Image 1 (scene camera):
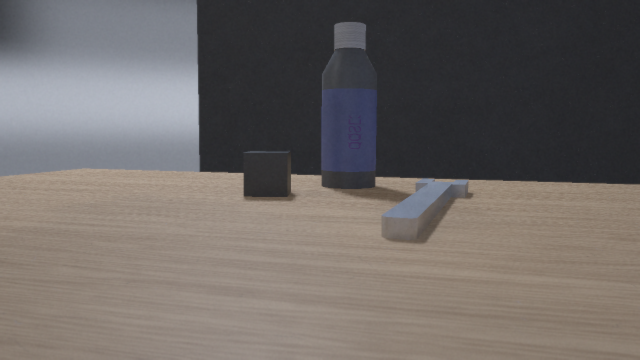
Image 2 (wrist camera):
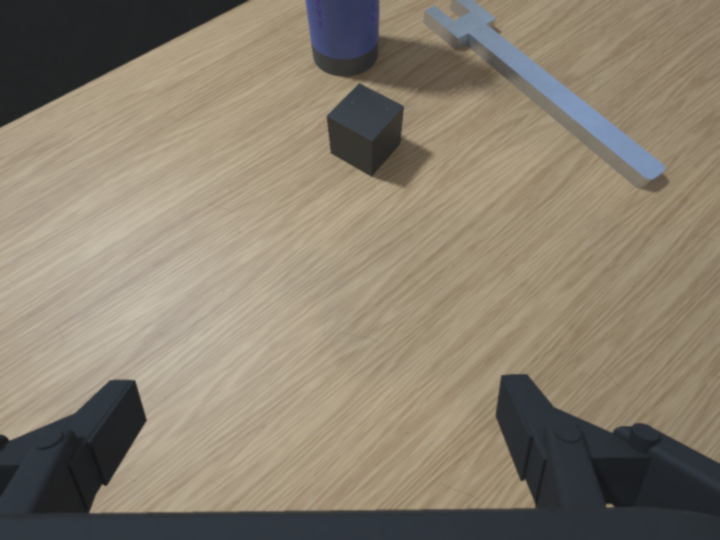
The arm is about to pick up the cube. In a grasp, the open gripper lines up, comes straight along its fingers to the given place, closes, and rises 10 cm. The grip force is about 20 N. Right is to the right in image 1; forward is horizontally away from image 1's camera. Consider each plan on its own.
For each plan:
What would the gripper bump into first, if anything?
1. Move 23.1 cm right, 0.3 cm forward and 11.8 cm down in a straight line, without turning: The wrench
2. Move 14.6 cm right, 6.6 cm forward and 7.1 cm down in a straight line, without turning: Nothing
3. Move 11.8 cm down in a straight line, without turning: The table
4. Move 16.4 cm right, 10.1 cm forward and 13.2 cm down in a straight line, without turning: The table
